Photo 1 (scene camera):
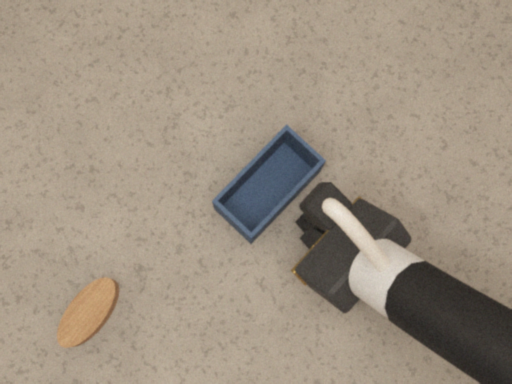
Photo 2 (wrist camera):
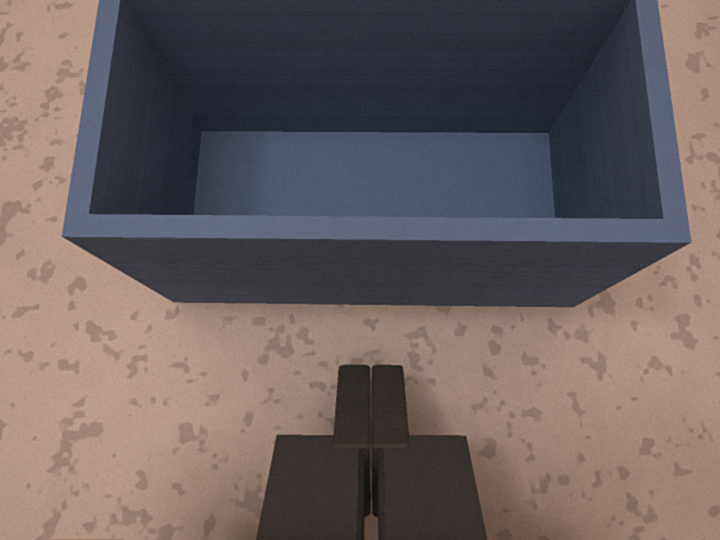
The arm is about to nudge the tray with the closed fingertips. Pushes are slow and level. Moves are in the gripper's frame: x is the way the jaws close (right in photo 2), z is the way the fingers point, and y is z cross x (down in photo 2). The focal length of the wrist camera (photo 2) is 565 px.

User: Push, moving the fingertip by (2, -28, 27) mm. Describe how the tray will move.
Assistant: It slides along with almost no turn.

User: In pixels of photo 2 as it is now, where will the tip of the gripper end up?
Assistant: (378, 236)

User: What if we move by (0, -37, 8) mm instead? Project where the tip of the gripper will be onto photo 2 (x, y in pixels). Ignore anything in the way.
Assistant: (370, 235)

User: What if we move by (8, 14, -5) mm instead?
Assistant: (405, 460)

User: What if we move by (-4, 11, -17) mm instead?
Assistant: (353, 491)

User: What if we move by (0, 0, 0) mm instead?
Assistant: (371, 397)
